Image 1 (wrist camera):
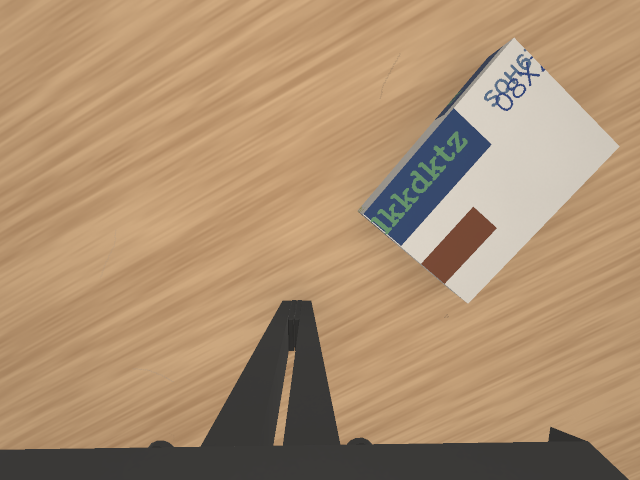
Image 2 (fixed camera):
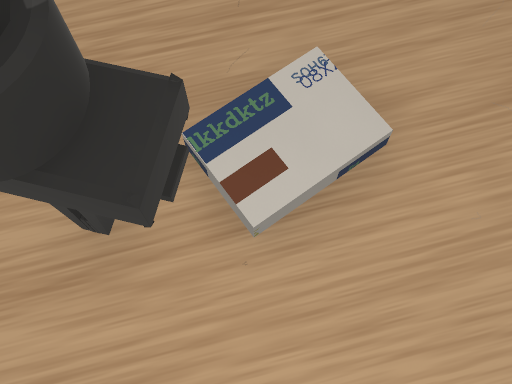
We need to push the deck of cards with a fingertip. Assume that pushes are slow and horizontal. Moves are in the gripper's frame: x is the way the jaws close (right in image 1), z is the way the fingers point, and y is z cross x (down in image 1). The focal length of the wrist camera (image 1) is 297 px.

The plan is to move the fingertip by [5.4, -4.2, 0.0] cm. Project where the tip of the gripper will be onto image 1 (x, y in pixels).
[410, 227]

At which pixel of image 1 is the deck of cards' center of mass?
[477, 181]

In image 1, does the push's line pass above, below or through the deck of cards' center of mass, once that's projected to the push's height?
Through it

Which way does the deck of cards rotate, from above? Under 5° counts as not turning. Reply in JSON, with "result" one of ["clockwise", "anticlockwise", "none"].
{"result": "none"}
